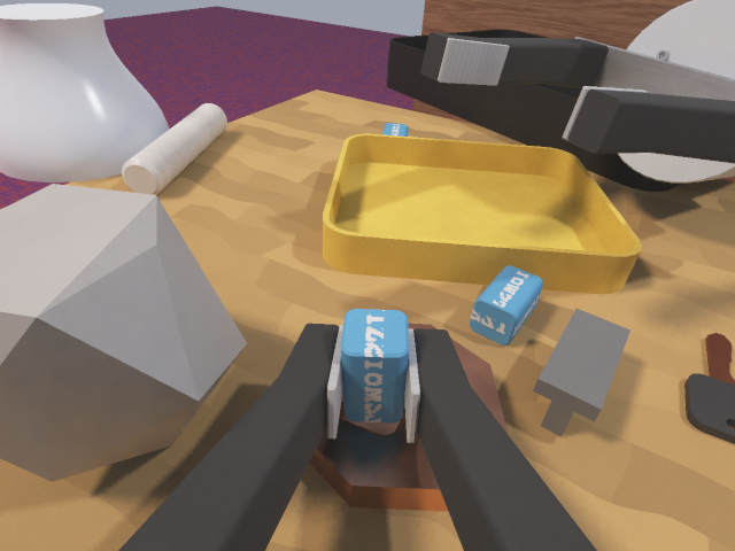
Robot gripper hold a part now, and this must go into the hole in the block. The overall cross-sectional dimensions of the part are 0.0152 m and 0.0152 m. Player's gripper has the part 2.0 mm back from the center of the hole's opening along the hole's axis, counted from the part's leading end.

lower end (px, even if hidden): (374, 398)
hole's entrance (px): (375, 400)
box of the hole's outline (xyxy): [334, 370, 413, 435]
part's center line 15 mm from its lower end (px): (374, 361)
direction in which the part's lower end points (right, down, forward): [0.00, 0.78, 0.63]
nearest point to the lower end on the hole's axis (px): (375, 396)
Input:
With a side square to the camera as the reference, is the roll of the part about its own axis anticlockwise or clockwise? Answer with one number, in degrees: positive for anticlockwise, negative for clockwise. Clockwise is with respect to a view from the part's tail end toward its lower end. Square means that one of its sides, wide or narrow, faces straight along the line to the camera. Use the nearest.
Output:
-1
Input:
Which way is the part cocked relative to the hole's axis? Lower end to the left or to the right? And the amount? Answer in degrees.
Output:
3 deg right
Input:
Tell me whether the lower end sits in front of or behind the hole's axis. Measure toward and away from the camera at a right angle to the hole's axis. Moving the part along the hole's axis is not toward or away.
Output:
in front
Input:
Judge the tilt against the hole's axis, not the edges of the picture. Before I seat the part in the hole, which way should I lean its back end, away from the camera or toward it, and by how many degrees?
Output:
Away from the camera, by 2 degrees.
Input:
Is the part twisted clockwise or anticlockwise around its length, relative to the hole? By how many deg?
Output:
21 deg anticlockwise
